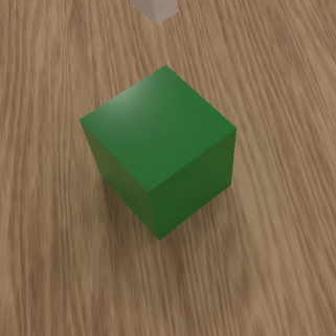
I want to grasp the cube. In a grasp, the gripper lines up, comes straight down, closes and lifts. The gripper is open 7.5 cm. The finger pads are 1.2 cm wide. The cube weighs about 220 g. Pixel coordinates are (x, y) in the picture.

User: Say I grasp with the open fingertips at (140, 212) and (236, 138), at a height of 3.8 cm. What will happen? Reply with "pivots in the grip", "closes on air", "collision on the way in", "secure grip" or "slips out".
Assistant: secure grip
